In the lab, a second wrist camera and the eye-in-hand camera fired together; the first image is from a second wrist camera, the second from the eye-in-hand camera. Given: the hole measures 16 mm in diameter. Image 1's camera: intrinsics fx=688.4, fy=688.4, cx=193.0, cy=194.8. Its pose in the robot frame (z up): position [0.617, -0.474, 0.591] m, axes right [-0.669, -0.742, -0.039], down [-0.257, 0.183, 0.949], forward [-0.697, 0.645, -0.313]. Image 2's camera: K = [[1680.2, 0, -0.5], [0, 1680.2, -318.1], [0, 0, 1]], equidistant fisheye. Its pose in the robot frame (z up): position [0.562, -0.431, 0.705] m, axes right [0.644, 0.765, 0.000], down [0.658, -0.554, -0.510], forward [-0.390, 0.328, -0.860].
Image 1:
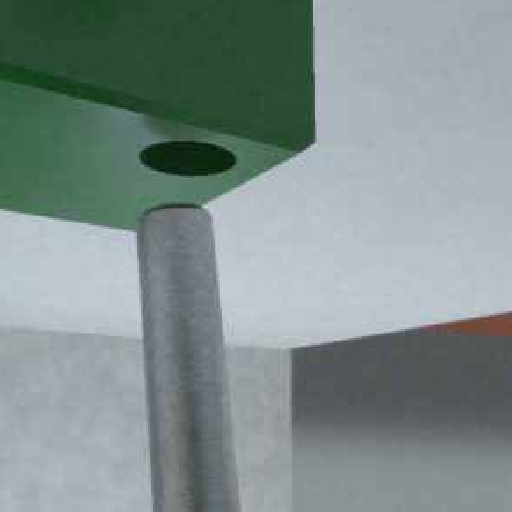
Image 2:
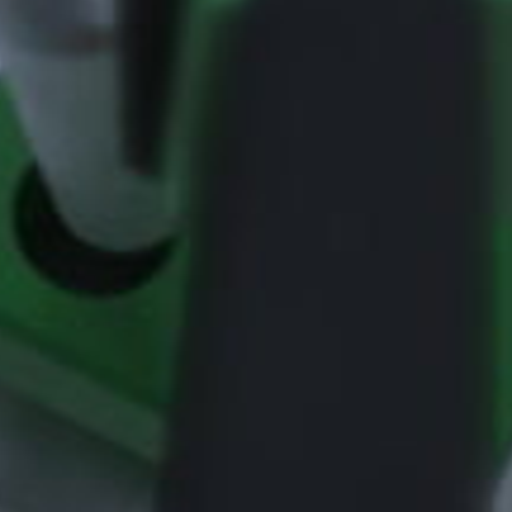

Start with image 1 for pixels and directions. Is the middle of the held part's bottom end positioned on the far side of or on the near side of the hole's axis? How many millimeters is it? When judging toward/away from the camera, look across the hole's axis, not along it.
1 mm to the far side

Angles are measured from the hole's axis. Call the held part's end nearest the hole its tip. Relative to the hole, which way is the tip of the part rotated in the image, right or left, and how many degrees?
Left, 7.0 degrees

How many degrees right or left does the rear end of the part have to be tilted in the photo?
7.0° left.

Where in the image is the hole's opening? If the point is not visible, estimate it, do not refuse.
[187, 159]

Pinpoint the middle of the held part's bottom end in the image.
[173, 212]

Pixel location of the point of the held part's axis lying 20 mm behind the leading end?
[183, 339]

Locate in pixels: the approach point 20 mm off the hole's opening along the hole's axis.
[182, 280]

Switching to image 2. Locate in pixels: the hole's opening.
[97, 213]

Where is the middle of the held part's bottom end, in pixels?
[124, 185]

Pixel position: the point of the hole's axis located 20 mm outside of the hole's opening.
[110, 161]

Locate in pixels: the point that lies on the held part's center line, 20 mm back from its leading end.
[110, 127]

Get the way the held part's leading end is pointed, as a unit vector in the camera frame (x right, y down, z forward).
[0.12, 0.50, 0.86]

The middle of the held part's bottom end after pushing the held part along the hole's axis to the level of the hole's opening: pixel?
[118, 208]

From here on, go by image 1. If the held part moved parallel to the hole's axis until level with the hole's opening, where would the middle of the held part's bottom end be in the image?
[176, 160]

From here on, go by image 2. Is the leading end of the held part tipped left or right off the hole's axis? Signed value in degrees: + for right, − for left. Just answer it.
+7.0

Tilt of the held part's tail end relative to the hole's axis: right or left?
left

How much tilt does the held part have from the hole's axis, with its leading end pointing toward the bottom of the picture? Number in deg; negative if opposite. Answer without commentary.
-0.1
